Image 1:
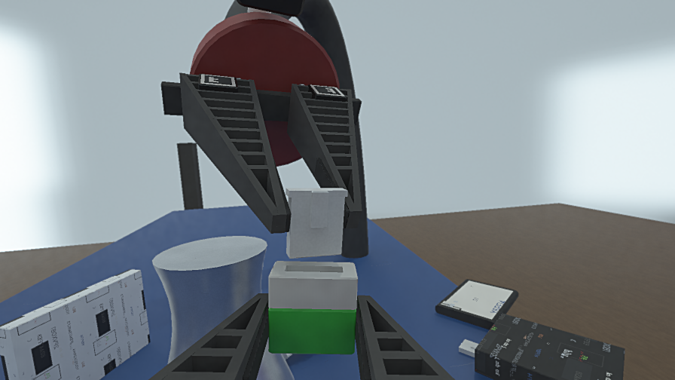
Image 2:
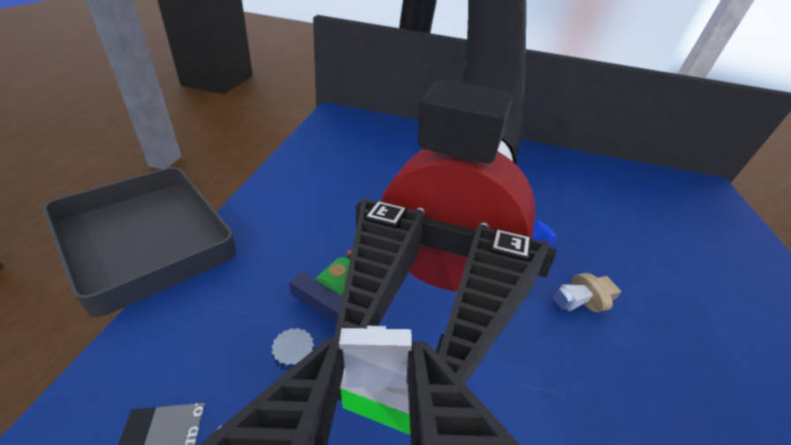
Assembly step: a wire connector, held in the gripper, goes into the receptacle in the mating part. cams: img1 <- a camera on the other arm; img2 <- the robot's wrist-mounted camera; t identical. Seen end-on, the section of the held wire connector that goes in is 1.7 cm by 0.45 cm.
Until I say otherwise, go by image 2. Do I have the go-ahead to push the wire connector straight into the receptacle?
Not yet. Turn the wire connector 20° clockwise, as seen from its back end. Move the wire connector 1.9 mm right and 5.8 mm to the far side. Then guide it straight in.
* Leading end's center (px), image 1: (314, 254)
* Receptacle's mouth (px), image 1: (314, 268)
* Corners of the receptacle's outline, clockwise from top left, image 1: (286, 265), (342, 266), (343, 272), (284, 271)
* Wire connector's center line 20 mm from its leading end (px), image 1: (316, 192)
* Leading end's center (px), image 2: (376, 381)
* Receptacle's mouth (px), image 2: (383, 367)
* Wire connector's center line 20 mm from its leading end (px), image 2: (375, 339)
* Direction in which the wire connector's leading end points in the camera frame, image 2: [-0.01, 0.80, 0.60]
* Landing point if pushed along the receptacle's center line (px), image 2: (376, 385)
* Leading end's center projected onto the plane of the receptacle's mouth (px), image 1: (313, 261)
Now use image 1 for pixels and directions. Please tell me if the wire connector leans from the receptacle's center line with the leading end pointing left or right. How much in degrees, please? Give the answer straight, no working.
Left, 1°
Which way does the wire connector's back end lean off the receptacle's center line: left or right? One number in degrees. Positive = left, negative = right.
-1
